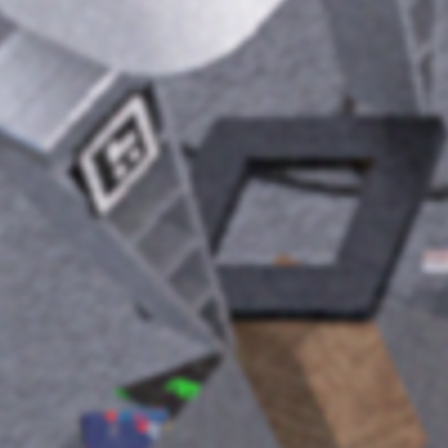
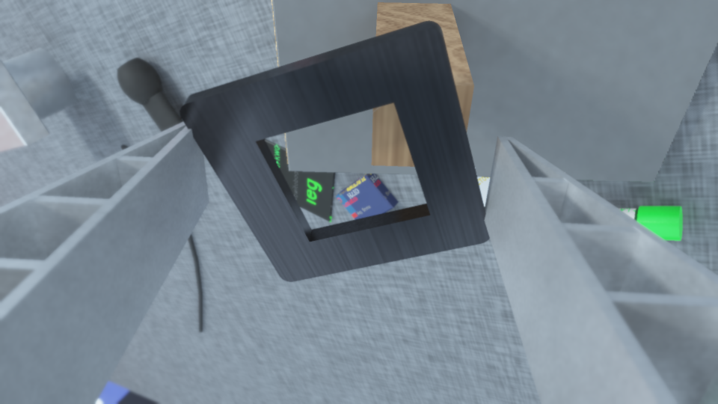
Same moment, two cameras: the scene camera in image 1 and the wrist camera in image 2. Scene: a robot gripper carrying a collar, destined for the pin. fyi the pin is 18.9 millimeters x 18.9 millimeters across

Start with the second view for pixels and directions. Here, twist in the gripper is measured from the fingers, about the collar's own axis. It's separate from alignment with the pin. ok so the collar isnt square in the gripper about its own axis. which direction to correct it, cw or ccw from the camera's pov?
cw
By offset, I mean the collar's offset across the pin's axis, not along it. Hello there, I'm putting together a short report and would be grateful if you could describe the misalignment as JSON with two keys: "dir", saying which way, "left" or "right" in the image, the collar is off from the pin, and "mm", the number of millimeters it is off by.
{"dir": "left", "mm": 14.3}
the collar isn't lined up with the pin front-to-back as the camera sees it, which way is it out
back, away from the camera
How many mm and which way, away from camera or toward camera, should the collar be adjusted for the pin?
7.0 mm toward the camera.
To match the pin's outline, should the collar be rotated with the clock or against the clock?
with
